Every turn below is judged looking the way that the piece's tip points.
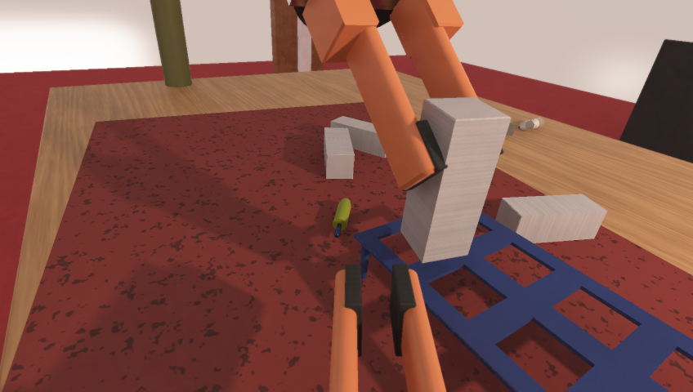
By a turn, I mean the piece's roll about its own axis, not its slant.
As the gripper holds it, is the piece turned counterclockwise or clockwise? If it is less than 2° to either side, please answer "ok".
Clockwise

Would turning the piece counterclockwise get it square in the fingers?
Yes
